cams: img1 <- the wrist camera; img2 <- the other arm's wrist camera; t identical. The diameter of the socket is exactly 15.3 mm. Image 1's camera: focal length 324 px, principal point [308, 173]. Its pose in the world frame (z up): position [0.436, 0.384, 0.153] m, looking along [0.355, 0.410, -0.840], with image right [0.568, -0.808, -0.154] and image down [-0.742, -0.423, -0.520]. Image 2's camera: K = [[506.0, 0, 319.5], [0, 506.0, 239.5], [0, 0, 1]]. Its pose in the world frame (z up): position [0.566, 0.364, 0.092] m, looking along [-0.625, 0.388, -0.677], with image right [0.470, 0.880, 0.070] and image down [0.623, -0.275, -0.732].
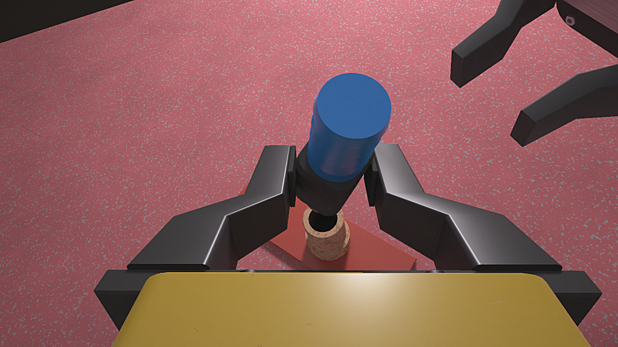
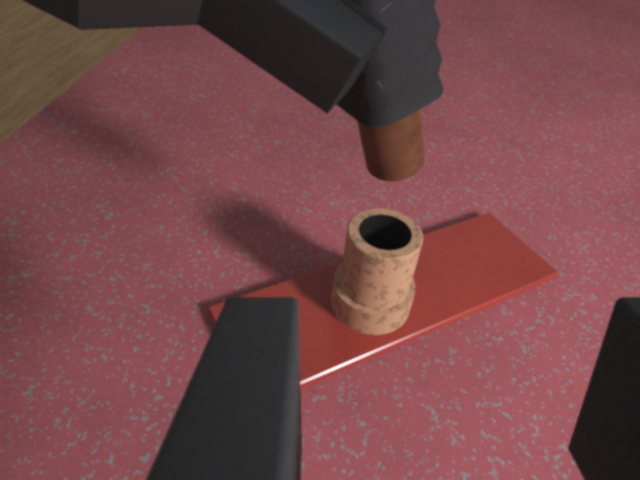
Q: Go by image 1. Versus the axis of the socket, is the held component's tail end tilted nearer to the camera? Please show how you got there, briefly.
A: Tip at [321, 197]
50 mm back along its center line: [335, 156]
If it were straight, that would be at [302, 127]
The difference has a component of 32.2 px nearer to the camera
At about 2.49 px/mm, that's 32.2 / 2.49 = 12.9 mm
Its tail end leans asin(12.9 / 50) = 15° that way, so its tip points further from the camera
=> Yes
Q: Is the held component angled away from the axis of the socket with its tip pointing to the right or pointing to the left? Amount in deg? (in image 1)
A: Left, 9 degrees
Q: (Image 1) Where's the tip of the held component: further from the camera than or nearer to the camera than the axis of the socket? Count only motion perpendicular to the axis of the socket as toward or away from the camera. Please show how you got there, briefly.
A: Image 1: tip at [321, 197], socket at [322, 218]
Image 2: tip at [395, 162], socket at [385, 231]
Let g be the gap along the axis, d the offset away from image 1's camera, and s the offset to the right in image 1
s ≈ 1.9 mm
In image 1 it looks 9.3 mm out along the axis: 0.42 g + 0.91 d - 0.01 s = 9.3
In image 2 it looks 17.5 mm out along the axis: 0.76 g - 0.01 d - 0.65 s = 17.5
Solving: g = 24.6 mm, d = -1.1 mm
=> Nearer
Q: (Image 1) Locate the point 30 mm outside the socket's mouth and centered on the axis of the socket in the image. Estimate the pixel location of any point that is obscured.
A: [314, 191]
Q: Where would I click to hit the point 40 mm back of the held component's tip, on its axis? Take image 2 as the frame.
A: [372, 4]
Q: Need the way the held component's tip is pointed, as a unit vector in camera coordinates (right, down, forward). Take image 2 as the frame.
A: [0.22, 0.66, 0.72]
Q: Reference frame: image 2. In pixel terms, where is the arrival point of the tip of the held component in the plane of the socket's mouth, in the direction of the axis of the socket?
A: [380, 235]
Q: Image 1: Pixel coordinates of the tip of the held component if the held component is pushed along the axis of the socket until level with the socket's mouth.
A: [326, 219]
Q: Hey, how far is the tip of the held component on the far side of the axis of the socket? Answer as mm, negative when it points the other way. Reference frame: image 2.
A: -1.9
